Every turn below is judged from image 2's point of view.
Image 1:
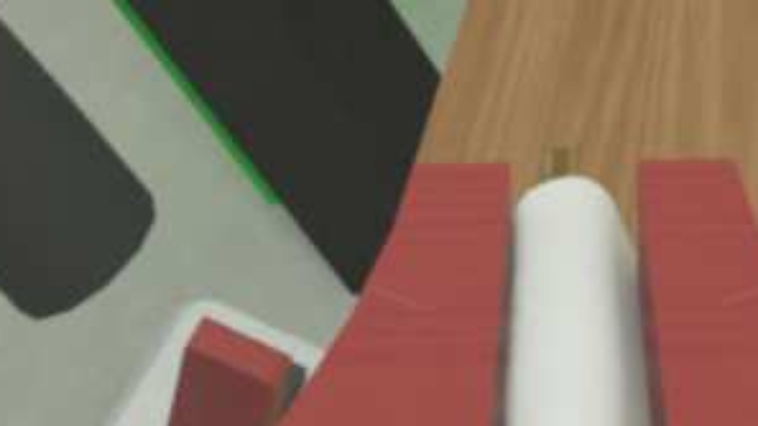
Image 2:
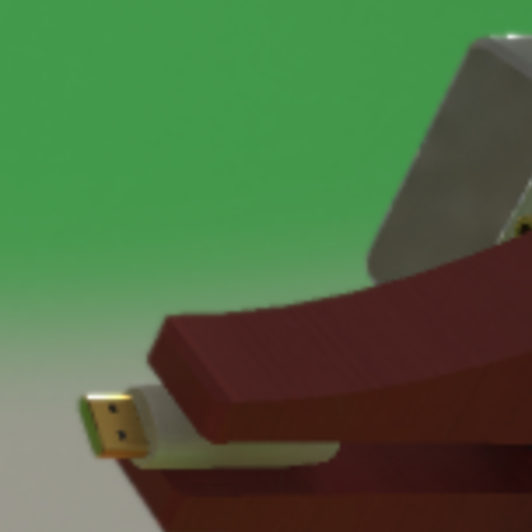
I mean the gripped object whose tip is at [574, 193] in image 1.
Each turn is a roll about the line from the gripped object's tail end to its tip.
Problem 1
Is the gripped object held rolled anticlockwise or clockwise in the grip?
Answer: clockwise
